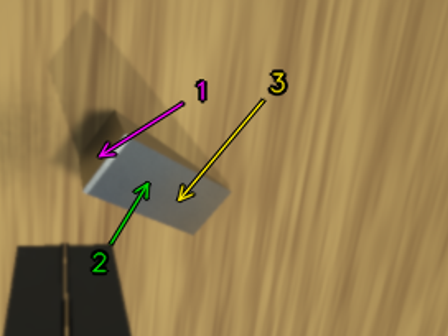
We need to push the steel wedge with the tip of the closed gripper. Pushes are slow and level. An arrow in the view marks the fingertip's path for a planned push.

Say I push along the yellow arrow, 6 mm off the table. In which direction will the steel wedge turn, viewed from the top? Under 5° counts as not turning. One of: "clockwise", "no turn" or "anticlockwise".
clockwise
